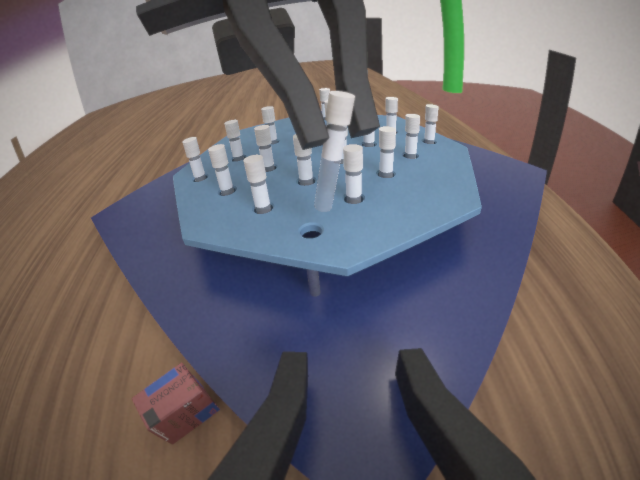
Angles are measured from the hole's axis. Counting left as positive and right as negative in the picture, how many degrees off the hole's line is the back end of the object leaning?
-11.8°
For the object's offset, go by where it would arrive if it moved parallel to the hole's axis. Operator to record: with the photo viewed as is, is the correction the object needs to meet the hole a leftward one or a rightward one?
Leftward
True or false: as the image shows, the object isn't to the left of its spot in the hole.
True
